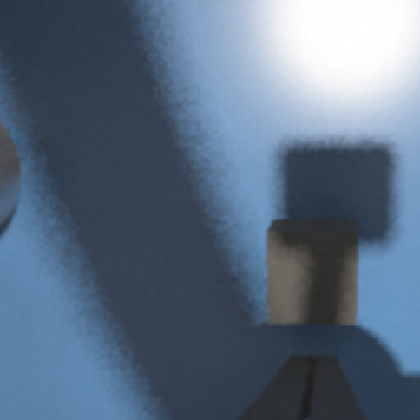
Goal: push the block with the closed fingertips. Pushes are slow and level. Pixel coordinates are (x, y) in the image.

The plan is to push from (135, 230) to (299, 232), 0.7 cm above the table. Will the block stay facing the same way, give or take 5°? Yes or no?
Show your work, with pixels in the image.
In the image, it goes mostly right.
The center of mass is at (314, 269).
The push's line passes above the center of mass.
Pushing right, above the center of mass, turns it clockwise.
Answer: No
